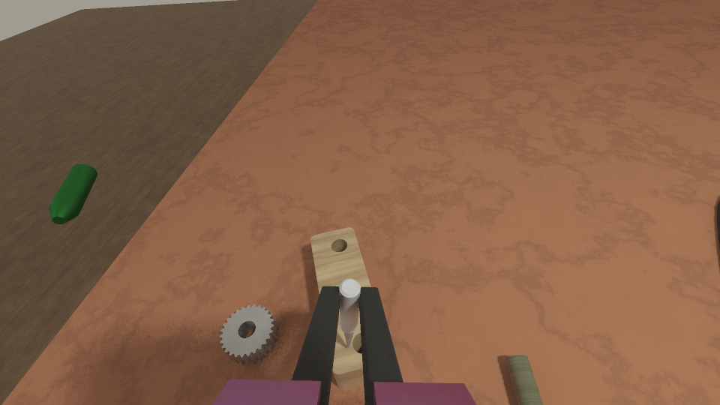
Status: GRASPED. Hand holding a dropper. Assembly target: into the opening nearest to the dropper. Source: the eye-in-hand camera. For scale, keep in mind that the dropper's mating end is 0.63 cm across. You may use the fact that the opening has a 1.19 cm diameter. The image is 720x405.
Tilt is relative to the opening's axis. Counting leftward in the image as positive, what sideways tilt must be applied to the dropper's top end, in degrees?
6°

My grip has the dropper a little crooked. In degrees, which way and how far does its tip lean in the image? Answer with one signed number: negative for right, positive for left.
6°

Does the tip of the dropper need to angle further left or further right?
Further right

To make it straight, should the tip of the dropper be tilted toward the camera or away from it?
The tip should be tilted 3° toward the camera.

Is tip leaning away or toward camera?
away

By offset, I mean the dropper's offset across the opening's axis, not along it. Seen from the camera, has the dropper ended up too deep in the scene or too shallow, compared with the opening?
Too shallow

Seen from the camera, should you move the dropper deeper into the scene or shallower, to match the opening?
Deeper

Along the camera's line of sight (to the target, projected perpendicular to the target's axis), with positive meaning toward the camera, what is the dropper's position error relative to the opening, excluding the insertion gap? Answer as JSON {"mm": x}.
{"mm": 1.4}

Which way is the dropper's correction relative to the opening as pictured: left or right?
Right
